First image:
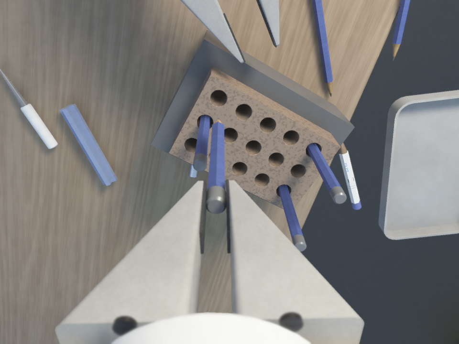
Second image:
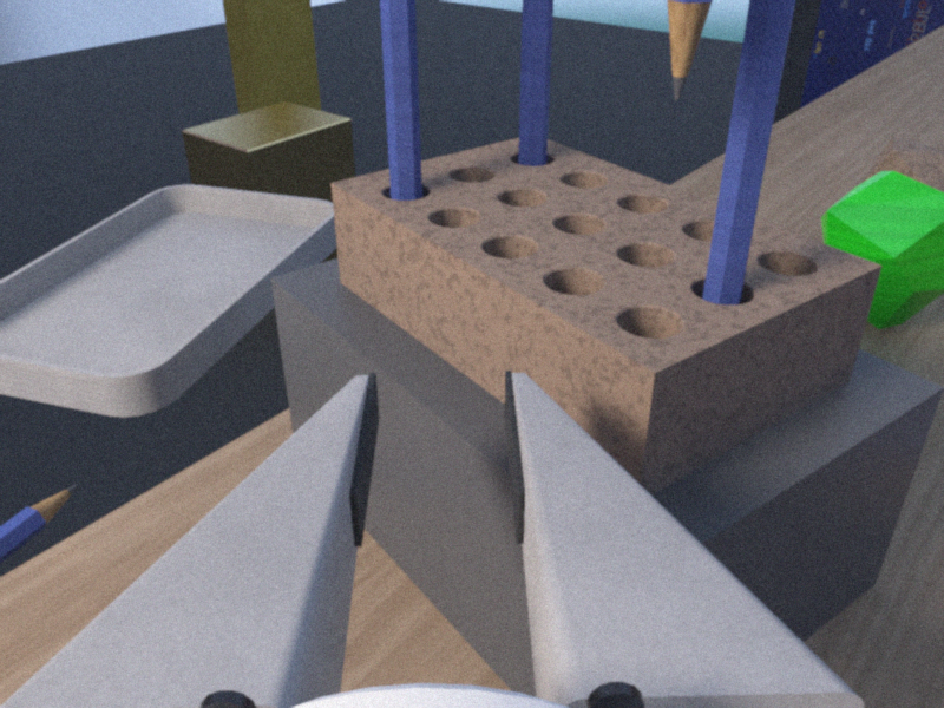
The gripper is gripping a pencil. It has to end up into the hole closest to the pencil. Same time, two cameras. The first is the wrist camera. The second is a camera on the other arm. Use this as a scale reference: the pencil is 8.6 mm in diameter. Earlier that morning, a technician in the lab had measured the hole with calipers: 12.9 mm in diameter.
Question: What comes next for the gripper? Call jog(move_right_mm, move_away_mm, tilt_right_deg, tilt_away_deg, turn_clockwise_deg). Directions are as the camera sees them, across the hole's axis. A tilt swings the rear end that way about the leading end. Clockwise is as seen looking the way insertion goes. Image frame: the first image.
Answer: jog(-0.3, -1.5, 0, 0, 0)

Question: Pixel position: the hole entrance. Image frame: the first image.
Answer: (218, 98)

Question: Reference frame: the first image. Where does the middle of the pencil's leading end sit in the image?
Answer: (218, 119)

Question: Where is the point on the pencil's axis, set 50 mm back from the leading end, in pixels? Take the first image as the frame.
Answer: (217, 149)

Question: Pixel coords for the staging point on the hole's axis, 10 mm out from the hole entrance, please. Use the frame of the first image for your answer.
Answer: (218, 102)

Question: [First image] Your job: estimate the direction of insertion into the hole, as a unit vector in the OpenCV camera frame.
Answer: [-0.02, -0.46, 0.89]

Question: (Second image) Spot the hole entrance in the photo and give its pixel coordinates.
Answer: (649, 321)

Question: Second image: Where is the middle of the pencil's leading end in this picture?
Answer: (677, 99)

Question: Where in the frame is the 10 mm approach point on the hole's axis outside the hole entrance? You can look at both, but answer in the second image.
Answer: (655, 276)

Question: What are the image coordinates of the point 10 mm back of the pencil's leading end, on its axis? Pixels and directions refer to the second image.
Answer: (684, 39)

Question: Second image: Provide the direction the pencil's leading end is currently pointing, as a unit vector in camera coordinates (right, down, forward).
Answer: [0.00, 0.85, 0.53]

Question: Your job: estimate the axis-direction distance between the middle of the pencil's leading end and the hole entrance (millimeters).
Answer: 43.5 mm

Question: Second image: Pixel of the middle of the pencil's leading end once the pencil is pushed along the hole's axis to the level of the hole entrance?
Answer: (650, 317)

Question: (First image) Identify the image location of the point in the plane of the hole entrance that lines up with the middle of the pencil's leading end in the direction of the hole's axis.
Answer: (218, 100)
